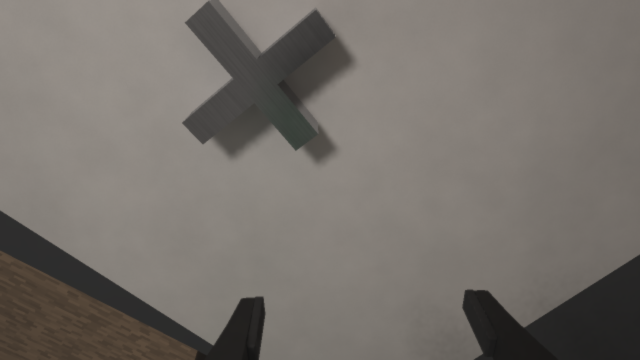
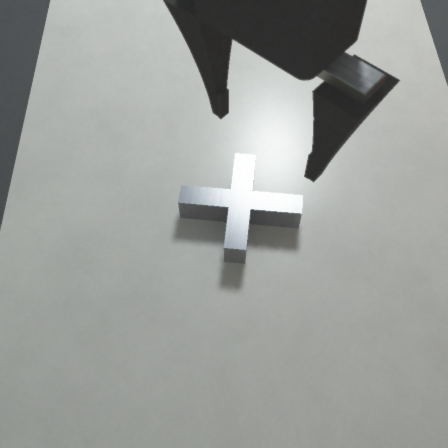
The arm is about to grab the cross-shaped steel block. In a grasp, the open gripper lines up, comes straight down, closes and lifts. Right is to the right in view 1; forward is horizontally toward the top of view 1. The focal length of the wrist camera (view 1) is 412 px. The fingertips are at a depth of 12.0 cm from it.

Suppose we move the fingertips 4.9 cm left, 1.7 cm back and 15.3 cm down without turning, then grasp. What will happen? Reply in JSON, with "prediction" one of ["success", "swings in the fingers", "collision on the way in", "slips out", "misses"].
{"prediction": "misses"}

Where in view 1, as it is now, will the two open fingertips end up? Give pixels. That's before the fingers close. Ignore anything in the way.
(214, 157) and (304, 154)

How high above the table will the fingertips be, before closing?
0.8 cm

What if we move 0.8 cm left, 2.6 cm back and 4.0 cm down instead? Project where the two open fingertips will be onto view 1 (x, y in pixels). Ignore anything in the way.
(258, 283) and (400, 279)

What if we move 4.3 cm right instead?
(409, 303) and (607, 296)
